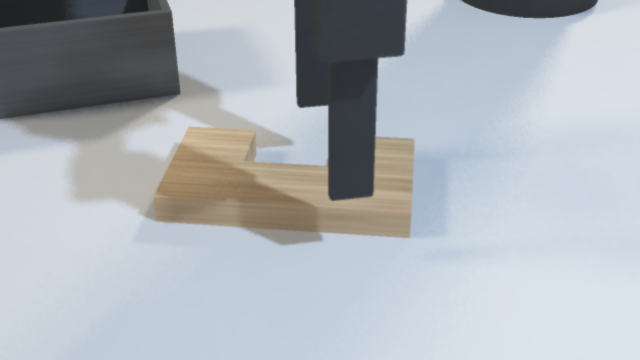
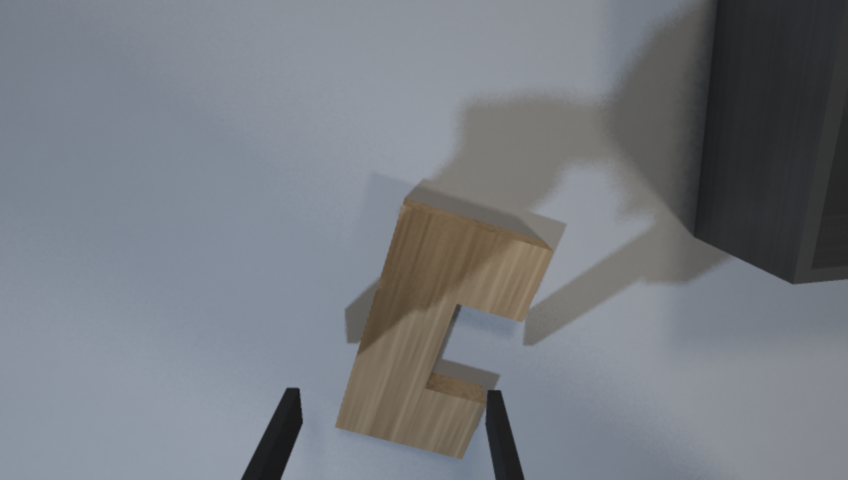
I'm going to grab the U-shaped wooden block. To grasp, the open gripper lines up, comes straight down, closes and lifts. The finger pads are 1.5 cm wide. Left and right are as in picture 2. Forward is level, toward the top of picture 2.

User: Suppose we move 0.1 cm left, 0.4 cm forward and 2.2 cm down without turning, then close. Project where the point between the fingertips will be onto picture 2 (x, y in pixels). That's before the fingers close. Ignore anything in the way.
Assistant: (395, 357)

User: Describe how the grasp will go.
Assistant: It's held firmly, and lifts cleanly.

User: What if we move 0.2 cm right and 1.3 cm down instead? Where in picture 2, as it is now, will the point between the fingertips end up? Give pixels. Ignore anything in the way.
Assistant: (401, 381)

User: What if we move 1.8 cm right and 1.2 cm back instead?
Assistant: (444, 432)
